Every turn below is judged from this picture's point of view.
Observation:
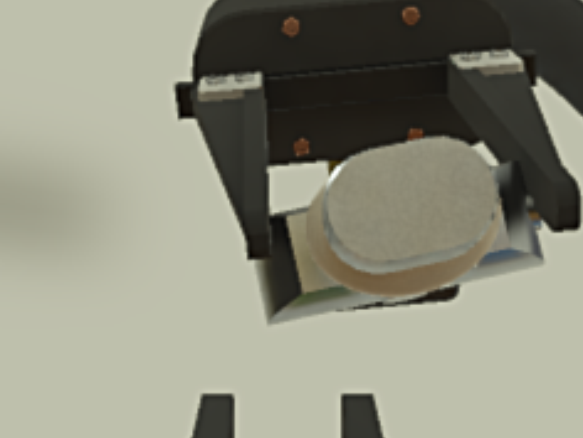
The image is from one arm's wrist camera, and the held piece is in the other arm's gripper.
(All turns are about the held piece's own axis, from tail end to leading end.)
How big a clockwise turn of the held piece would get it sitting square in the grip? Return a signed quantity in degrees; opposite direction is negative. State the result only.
7
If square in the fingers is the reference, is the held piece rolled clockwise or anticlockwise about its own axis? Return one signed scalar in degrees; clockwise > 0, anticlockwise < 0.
-7
